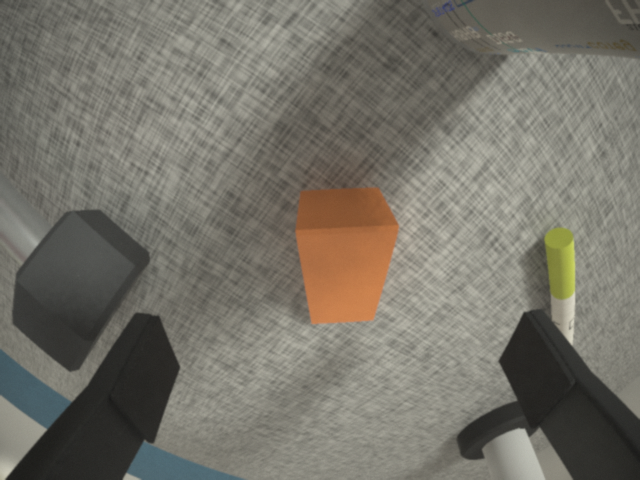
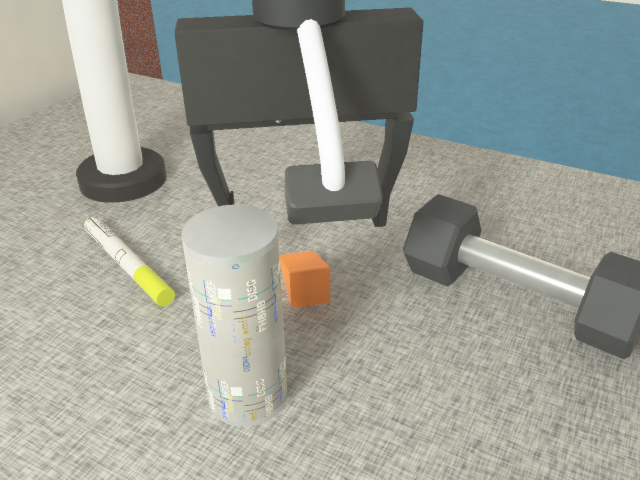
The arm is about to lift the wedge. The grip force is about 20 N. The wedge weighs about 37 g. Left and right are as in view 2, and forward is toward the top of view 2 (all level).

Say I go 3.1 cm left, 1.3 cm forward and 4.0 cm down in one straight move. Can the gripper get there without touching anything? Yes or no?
Yes
